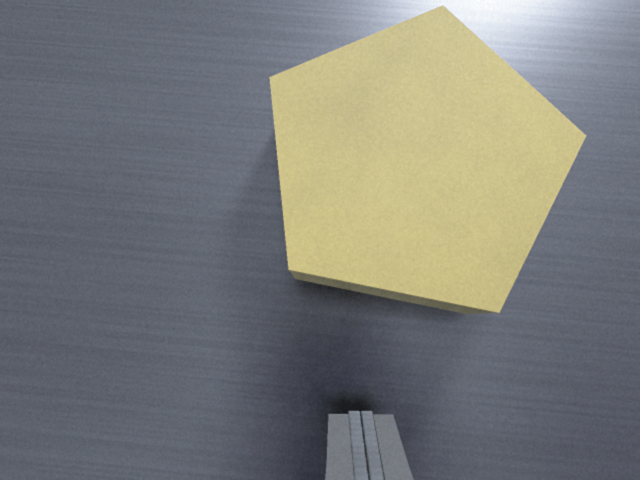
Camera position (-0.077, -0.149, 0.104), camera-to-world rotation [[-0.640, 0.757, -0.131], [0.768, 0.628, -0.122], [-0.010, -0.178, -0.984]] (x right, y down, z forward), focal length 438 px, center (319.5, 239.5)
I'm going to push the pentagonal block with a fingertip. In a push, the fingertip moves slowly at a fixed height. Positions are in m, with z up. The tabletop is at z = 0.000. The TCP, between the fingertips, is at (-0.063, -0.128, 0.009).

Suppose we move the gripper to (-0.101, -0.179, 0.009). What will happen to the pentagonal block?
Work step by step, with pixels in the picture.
The push goes from (359, 438) to (288, 151).
In the picture, it goes mostly up.
The center of mass is at (407, 170).
The push's line passes left of the center of mass.
Pushing up, left of the center of mass, turns it clockwise.
Answer: It slides, and turns clockwise by about 40° (seen from above).
